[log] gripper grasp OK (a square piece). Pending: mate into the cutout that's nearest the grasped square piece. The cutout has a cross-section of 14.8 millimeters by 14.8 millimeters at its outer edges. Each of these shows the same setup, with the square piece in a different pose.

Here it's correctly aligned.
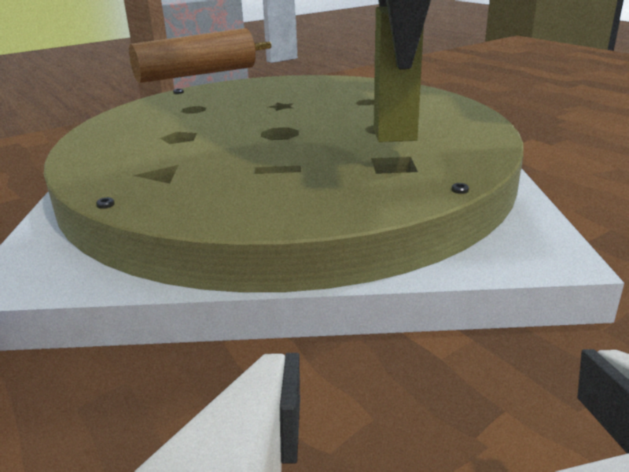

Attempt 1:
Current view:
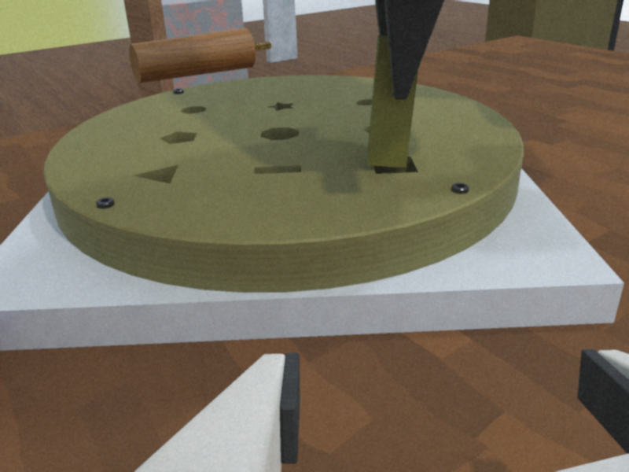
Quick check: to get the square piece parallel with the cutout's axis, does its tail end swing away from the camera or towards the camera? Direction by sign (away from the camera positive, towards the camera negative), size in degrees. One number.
-1
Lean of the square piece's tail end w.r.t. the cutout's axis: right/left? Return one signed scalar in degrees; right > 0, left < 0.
4
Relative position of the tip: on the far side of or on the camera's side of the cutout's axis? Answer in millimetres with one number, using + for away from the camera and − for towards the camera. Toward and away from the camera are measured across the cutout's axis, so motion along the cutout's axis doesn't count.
0
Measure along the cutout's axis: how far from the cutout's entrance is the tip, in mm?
2 mm
